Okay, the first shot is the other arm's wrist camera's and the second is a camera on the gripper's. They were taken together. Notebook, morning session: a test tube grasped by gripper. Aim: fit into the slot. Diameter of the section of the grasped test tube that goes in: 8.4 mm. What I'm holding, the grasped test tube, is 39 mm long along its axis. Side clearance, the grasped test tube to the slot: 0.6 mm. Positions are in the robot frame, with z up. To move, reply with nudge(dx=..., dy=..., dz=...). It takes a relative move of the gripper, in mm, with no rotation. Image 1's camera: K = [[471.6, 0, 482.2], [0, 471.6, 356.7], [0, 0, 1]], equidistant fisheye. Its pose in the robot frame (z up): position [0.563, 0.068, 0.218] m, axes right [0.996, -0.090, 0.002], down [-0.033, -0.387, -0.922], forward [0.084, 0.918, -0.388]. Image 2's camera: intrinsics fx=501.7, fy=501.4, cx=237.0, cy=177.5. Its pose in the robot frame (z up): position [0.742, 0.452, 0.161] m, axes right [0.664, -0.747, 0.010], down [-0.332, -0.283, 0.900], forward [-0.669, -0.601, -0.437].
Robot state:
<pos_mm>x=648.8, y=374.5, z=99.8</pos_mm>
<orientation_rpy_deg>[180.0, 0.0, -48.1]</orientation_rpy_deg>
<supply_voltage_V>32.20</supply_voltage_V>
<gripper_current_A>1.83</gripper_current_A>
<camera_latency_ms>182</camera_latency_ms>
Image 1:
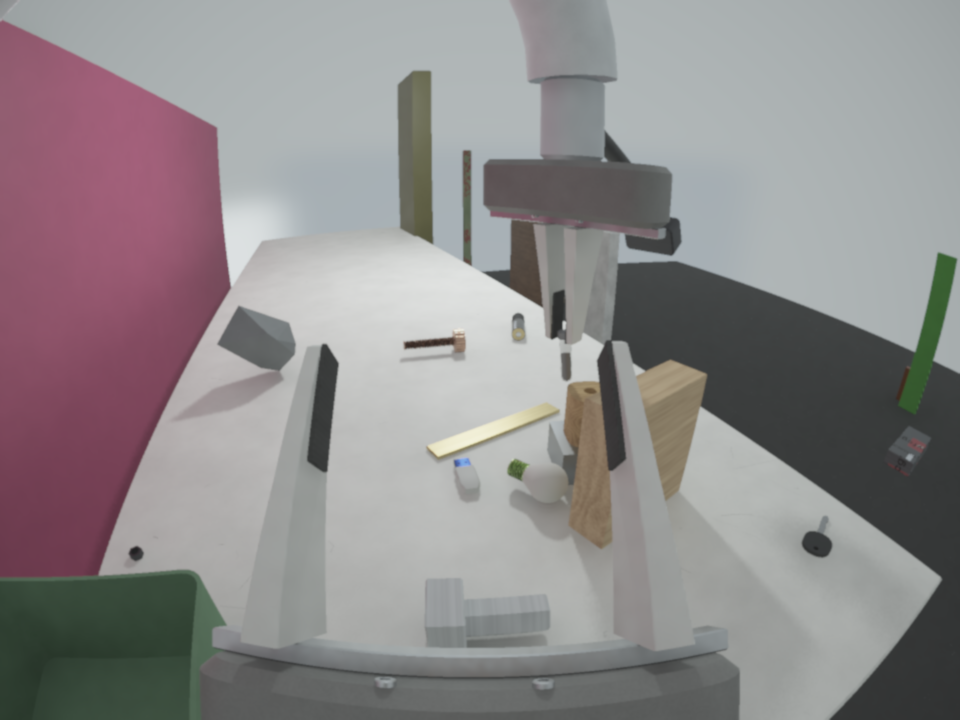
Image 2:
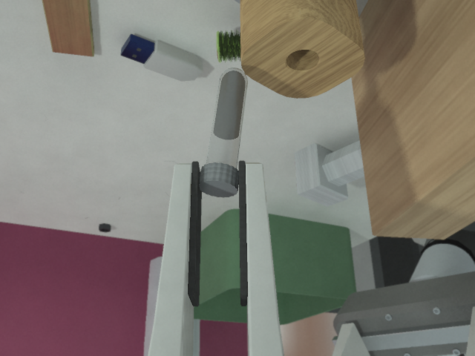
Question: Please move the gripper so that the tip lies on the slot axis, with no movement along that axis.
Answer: nudge(dx=14.7, dy=-13.5, dz=0.0)
